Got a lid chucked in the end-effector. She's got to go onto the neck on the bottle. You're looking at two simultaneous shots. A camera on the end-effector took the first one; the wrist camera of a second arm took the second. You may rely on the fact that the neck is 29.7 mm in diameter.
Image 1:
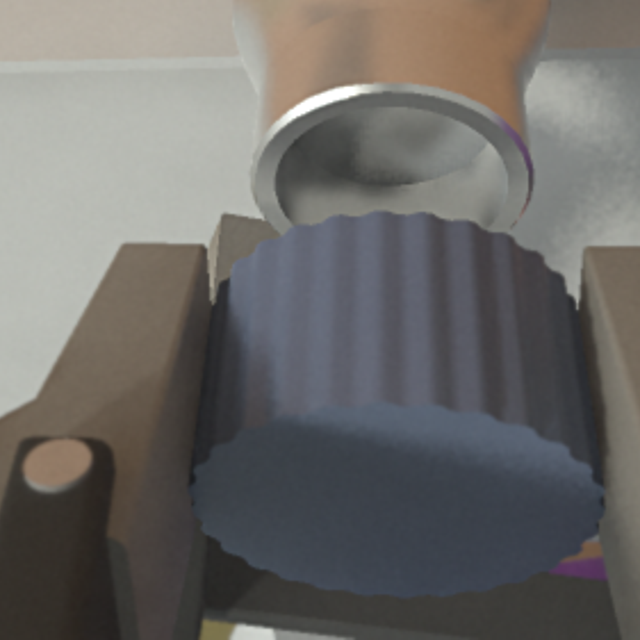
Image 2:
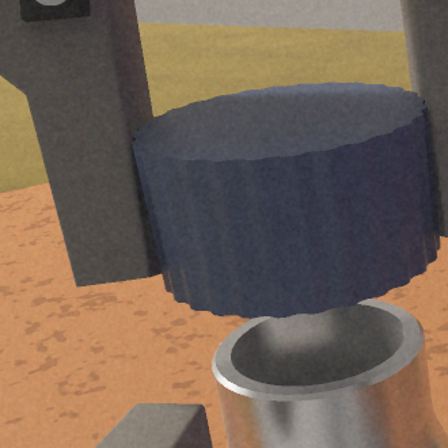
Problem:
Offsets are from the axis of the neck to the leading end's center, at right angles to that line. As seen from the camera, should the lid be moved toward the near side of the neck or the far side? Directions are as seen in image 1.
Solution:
near
